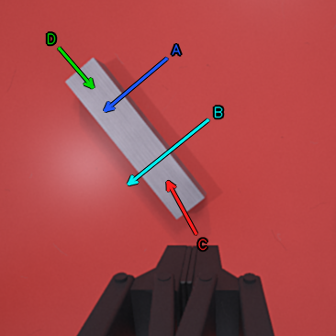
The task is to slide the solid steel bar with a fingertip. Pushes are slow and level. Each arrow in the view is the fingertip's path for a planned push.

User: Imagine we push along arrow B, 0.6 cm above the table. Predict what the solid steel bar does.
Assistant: It slides, and turns clockwise by about 55° (seen from above).
